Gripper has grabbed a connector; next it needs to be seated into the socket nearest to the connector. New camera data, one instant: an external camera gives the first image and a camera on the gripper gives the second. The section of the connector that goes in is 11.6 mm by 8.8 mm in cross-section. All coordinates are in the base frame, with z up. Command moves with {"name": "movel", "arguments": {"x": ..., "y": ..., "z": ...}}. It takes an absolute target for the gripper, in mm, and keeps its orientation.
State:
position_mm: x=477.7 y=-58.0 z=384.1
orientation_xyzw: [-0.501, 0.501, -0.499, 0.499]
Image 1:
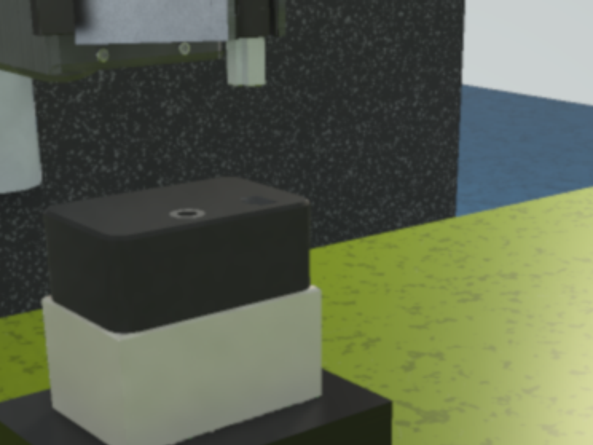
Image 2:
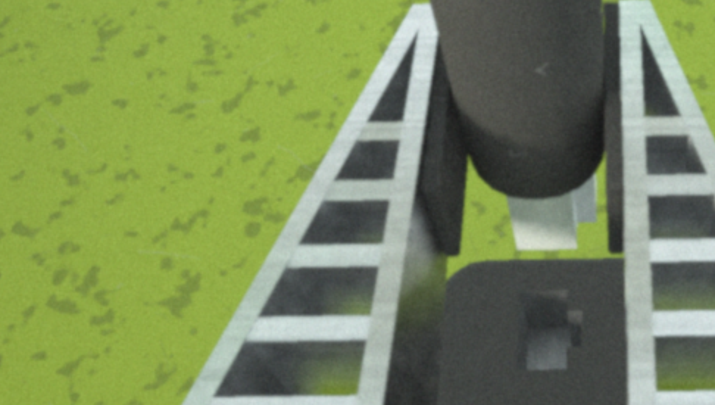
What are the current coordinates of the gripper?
x=477.7 y=-58.0 z=384.1
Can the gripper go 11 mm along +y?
{"name": "movel", "arguments": {"x": 477.7, "y": -47.0, "z": 384.1}}
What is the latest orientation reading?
[-0.501, 0.501, -0.499, 0.499]
